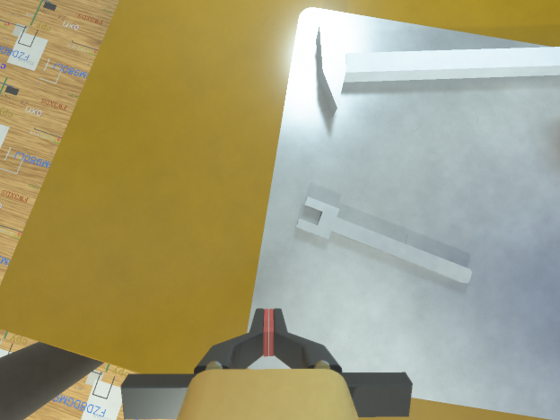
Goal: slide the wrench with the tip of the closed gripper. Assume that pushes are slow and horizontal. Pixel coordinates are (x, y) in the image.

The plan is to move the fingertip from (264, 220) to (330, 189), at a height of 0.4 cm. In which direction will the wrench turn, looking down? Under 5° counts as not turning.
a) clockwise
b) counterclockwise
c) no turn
a
